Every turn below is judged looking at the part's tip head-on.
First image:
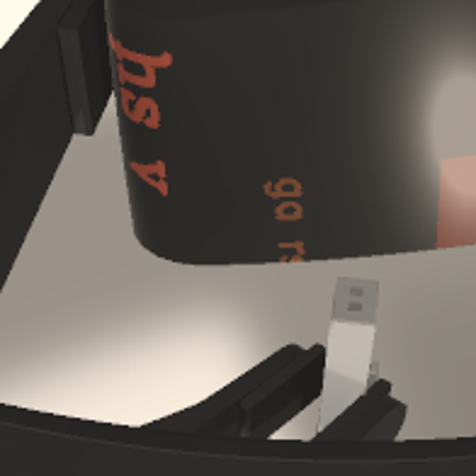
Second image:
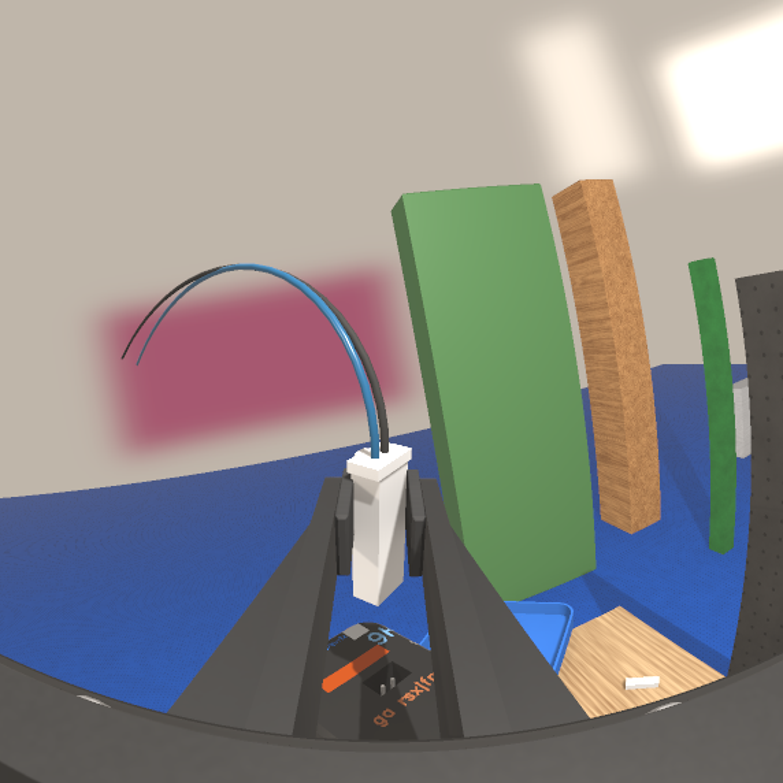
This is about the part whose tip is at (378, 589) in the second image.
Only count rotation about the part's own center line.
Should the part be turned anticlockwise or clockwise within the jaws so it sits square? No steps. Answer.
clockwise

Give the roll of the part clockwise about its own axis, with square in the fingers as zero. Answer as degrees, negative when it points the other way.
-31.9
